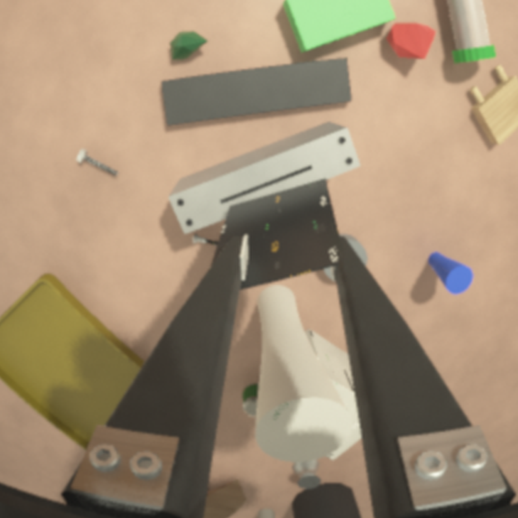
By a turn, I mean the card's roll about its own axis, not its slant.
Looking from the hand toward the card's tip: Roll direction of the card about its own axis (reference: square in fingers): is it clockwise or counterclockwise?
Counterclockwise
